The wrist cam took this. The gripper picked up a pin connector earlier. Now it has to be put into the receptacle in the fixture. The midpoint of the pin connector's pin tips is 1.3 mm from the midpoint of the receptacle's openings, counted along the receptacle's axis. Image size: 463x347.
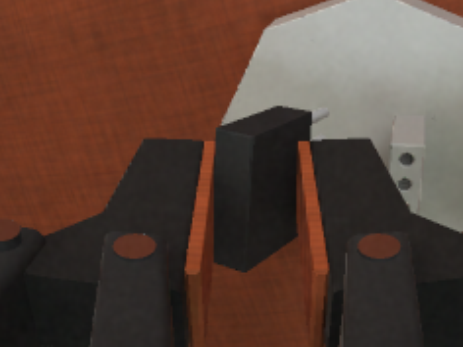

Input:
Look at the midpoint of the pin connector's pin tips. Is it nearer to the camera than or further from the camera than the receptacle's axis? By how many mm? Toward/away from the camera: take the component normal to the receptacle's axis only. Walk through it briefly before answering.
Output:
Tip at (321, 153), receptacle at (403, 197)
Gap along the axis ≈ 1.3 mm
Pushed straight in, it lands at (322, 150)
Its miss has a component of 30.7 px nearer to the camera
Scale that way ≈ 4.9 px/mm
Offset = 30.7 / 4.9 = 6.3 mm
So: 6.3 mm nearer
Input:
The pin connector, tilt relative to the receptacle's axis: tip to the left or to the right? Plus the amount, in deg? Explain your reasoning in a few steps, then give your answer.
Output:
Tip at (321, 153)
20 mm back along its center line: (262, 185)
If it were straight, that would be at (298, 205)
The difference has a component of 40.0 px to the left
At about 6.77 px/mm, that's 40.0 / 6.77 = 5.9 mm
Its tail end leans asin(5.9 / 20) = 17° that way, so its tip points to the right
So: 17° right
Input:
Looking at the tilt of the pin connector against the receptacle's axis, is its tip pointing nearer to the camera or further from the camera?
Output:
Further
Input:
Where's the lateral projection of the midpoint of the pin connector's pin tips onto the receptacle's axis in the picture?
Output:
(402, 200)
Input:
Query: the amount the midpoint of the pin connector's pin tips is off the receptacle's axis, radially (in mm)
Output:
17.1
